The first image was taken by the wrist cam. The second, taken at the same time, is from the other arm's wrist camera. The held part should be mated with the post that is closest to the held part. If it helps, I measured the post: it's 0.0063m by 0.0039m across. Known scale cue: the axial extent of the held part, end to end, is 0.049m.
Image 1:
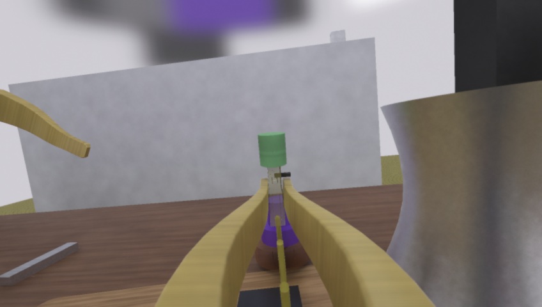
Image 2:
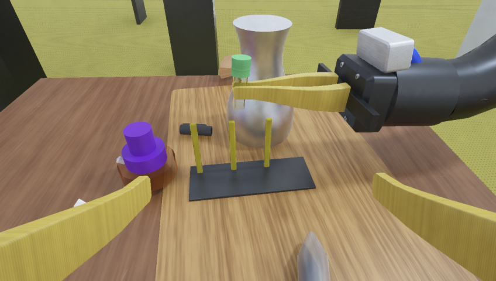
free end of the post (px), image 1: (279, 240)
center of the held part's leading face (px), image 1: (277, 221)
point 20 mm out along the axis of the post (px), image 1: (276, 208)
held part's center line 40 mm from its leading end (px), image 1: (272, 150)
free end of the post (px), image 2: (231, 121)
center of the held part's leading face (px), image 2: (238, 107)
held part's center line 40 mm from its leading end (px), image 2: (241, 67)
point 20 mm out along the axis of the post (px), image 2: (230, 103)
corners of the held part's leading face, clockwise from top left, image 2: (232, 105), (243, 105), (244, 109), (233, 109)
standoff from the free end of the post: 15.1 mm
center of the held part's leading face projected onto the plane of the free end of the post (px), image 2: (238, 120)
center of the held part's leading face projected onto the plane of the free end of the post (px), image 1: (280, 247)

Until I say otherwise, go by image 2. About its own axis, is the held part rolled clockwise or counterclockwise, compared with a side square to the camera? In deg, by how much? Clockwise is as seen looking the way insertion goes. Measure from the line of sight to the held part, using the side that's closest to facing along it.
Unclear from this view: somewhere between 17° clockwise and 23° counterclockwise. I'd look again from closer, or from another side.

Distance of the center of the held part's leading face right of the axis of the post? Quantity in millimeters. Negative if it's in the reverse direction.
+7.4

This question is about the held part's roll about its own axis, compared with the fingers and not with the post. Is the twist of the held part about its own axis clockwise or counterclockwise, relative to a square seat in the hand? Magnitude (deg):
counterclockwise, 1°

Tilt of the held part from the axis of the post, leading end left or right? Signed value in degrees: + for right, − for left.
-4

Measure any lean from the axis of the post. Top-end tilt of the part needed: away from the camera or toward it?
The top end needs tilting 2° toward the camera.

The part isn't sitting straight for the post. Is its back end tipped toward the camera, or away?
Away

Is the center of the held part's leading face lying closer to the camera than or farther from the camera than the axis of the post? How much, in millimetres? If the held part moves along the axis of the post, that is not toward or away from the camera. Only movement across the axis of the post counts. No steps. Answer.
farther, 0.4 mm

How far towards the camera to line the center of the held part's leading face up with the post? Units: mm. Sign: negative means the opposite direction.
+0.4

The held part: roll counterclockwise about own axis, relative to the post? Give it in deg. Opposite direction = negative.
+1
